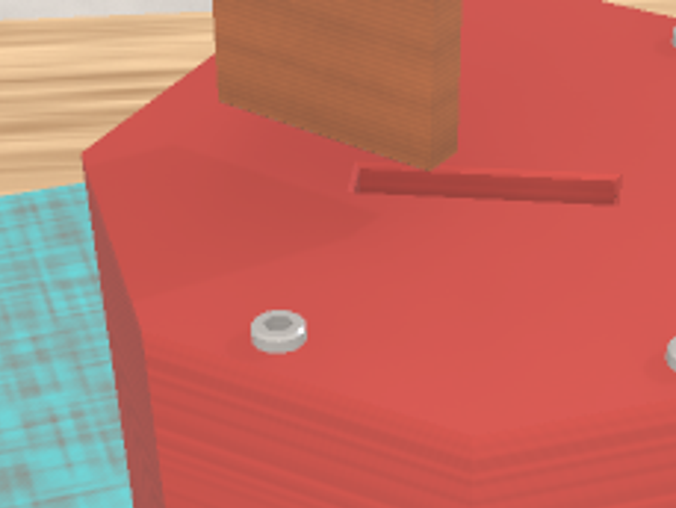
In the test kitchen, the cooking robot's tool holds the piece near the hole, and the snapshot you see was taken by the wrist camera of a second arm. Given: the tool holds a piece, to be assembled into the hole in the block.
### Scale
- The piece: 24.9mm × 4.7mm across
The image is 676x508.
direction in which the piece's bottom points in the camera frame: [-0.02, 0.73, 0.69]
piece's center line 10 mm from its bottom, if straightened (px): (331, 28)
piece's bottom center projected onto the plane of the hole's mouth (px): (337, 167)
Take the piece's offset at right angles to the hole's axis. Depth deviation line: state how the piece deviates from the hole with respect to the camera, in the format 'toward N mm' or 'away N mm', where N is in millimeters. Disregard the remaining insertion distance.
away 3.3 mm
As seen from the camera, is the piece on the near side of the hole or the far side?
far
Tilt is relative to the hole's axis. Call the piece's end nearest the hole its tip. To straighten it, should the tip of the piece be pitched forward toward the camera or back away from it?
The tip should be pitched back away from the camera.
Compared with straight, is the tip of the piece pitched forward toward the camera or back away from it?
The tip is pitched forward toward the camera.
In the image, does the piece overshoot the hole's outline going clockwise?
Yes.
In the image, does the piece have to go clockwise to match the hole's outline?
No.
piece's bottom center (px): (335, 127)
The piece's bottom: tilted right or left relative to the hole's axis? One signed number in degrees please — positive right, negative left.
-1
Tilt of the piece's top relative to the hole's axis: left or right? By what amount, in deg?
right, 1 degree
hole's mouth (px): (485, 183)
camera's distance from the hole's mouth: 19.0 cm
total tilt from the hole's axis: 2 degrees
